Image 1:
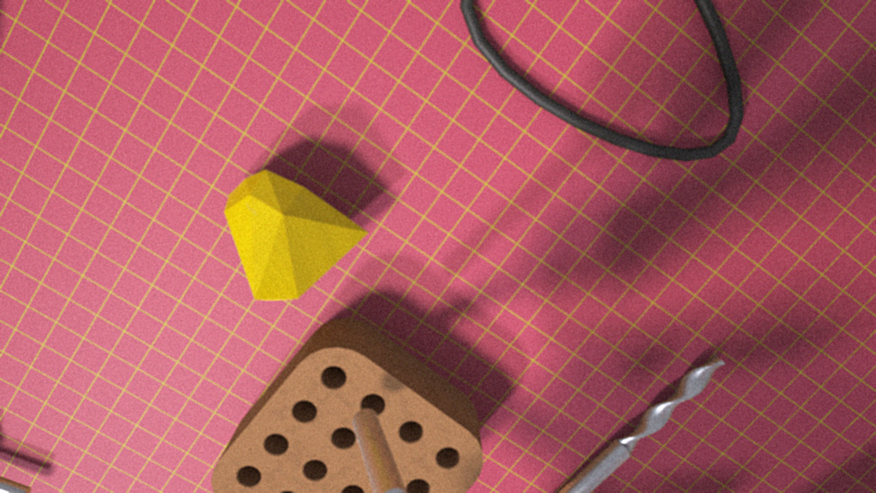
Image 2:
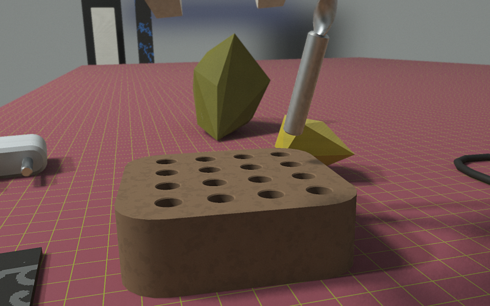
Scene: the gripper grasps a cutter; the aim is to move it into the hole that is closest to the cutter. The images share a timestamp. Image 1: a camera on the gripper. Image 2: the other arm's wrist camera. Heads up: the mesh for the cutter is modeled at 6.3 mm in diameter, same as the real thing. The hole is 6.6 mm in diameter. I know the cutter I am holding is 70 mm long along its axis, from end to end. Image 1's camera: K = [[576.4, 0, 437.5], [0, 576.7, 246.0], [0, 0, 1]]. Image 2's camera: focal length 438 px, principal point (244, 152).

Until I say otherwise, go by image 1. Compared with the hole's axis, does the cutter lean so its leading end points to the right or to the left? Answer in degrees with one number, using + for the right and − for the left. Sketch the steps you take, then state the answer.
Leading end at (364, 418)
20 mm back along its center line: (381, 468)
If it were straight, that would be at (354, 470)
The difference has a component of 26.2 px to the right
At about 4.65 px/mm, that's 26.2 / 4.65 = 5.6 mm
Its back end leans asin(5.6 / 20) = 16° that way, so its leading end points to the left
=> -16
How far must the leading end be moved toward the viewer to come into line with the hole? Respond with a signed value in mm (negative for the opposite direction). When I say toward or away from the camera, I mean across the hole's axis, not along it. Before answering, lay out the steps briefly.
Image 1: leading end at (364, 418), hole at (373, 405)
Image 2: leading end at (292, 132), hole at (291, 163)
Let g be the gap along the axis, d the offset away from image 1's camera, and s the offset to the right in image 1
s ≈ -1.6 mm
In image 1 it looks 3.4 mm out along the axis: 0.52 g + 0.85 d + 0.01 s = 3.4
In image 2 it looks 10.0 mm out along the axis: 0.96 g - 0.19 d - 0.19 s = 10.0
Solving: g = 9.7 mm, d = -1.9 mm
=> -1.9
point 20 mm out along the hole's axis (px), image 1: (365, 451)
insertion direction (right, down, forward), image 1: [-0.02, -0.27, 0.96]
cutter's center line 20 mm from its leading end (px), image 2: (308, 71)
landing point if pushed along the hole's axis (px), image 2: (292, 161)
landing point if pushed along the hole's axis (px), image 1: (368, 398)
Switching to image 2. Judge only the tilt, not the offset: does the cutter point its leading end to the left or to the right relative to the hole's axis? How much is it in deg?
14 degrees left
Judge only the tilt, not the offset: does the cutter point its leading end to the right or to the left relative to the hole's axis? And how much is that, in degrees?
14 degrees left
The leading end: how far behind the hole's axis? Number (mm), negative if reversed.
2.5
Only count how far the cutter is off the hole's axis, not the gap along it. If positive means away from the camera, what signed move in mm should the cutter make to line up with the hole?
-2.5 mm
